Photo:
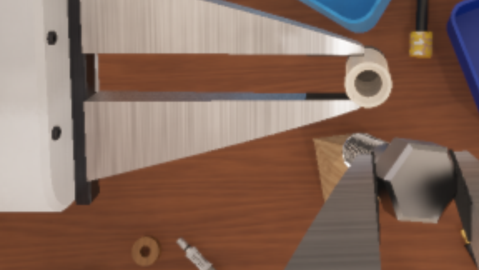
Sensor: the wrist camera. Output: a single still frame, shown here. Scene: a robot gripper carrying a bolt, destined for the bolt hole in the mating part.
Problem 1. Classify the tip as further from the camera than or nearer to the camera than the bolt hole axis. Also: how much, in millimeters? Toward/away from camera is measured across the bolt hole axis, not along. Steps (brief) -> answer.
Tip at (358, 150), bolt hole at (368, 84)
Gap along the axis ≈ 61.8 mm
Pushed straight in, it lands at (356, 87)
Its miss has a component of 1.6 px further from the camera
Scale that way ≈ 2.63 px/mm
Offset = 1.6 / 2.63 = 0.6 mm
Answer: Further, 0.6 mm
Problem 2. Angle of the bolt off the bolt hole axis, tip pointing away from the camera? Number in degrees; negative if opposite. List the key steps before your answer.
Tip at (358, 150)
30 mm back along its center line: (402, 172)
If it were straight, that would be at (360, 201)
The difference has a component of 21.8 px nearer to the camera
At about 4.24 px/mm, that's 21.8 / 4.24 = 5.1 mm
Its back end leans asin(5.1 / 30) = 10° that way, so its tip points further from the camera
Answer: 10
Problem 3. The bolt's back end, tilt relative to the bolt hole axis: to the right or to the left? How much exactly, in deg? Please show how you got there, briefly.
Tip at (358, 150)
30 mm back along its center line: (402, 172)
If it were straight, that would be at (360, 201)
The difference has a component of 43.8 px to the right
At about 4.48 px/mm, that's 43.8 / 4.48 = 9.8 mm
Its back end leans asin(9.8 / 30) = 19° that way, so its tip points to the left
Answer: Right, 19°
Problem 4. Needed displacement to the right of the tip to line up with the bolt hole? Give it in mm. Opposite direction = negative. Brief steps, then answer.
Tip at (358, 150), bolt hole at (368, 84)
Gap along the axis ≈ 61.8 mm
Pushed straight in, it lands at (356, 87)
Its miss has a component of 12.1 px to the left
Scale that way ≈ 2.71 px/mm
Offset = 12.1 / 2.71 = 4.5 mm
Answer: 4.5
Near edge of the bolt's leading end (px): (356, 133)
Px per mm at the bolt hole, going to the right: 2.7
